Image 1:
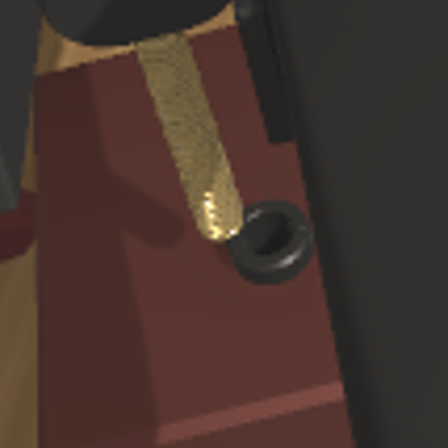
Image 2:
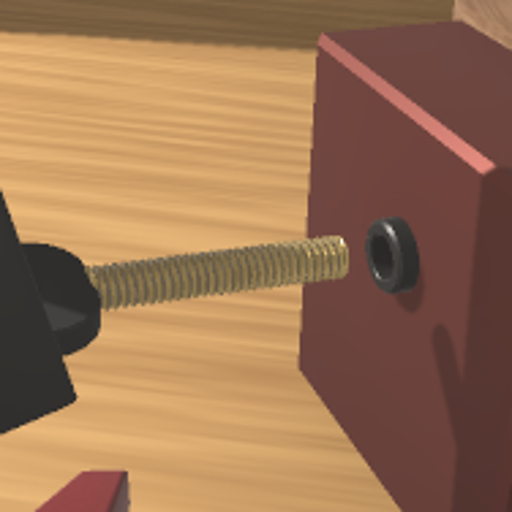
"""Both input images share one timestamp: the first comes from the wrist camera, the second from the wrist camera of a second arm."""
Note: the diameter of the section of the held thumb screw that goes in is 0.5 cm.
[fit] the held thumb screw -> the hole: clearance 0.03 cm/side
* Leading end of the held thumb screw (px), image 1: (221, 220)
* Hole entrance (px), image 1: (267, 231)
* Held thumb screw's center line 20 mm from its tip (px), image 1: (176, 88)
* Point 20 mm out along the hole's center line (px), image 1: (225, 98)
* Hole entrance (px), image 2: (381, 257)
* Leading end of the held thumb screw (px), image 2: (340, 256)
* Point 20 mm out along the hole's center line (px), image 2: (223, 286)
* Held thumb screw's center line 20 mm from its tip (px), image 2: (168, 279)
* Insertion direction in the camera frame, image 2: [0.91, -0.17, 0.38]
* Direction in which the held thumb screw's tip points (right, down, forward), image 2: [0.91, -0.13, 0.40]
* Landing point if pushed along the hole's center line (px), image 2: (399, 246)
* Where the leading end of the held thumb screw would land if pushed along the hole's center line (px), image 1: (237, 268)
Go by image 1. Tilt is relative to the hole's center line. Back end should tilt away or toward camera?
away
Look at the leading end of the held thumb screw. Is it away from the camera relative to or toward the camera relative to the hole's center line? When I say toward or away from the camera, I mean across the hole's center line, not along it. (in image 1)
Toward
